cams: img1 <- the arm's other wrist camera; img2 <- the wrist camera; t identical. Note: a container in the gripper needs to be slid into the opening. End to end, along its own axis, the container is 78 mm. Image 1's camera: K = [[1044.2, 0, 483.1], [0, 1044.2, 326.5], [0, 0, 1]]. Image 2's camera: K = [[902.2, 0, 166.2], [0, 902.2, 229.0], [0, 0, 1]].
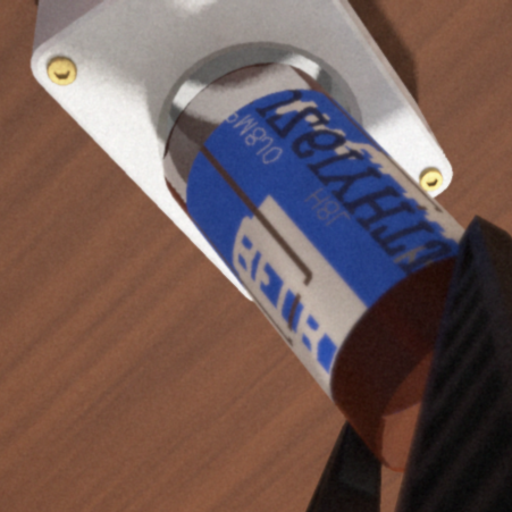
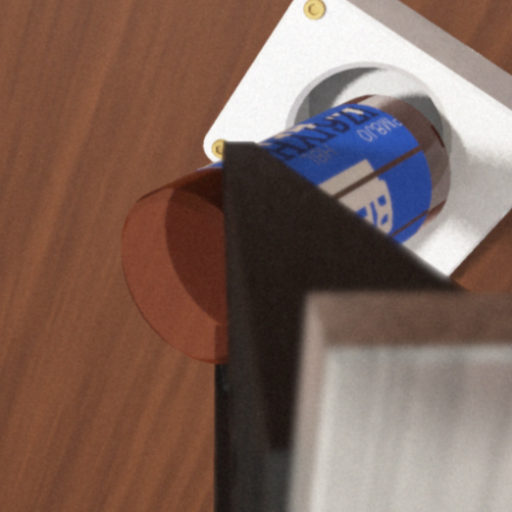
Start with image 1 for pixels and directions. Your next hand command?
Swing the container's back end 20° left and 15° to the near side, pivoting on its leading end. Shift the container 3.6 mm right and 5.3 mm to the far side. Then slide it straight in.

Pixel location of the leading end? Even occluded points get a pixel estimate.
[244, 139]

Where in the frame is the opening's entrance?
[263, 139]

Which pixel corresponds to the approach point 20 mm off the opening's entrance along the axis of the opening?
[275, 185]

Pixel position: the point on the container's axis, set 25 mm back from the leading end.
[309, 211]

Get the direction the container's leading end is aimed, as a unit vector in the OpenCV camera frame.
[-0.60, -0.64, 0.48]

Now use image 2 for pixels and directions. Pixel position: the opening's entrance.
[365, 142]

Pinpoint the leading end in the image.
[385, 164]

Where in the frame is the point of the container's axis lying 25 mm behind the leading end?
[331, 195]

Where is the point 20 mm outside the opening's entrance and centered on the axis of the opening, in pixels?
[356, 170]

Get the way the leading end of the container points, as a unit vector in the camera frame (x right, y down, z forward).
[0.67, -0.34, 0.66]

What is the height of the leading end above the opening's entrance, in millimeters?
8.6

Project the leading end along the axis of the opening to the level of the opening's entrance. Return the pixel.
[388, 152]

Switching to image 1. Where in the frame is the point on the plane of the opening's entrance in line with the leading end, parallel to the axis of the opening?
[240, 120]

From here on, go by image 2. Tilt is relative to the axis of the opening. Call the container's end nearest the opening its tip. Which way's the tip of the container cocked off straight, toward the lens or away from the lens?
Toward

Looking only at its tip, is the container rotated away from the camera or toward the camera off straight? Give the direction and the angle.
Toward the camera, 4°
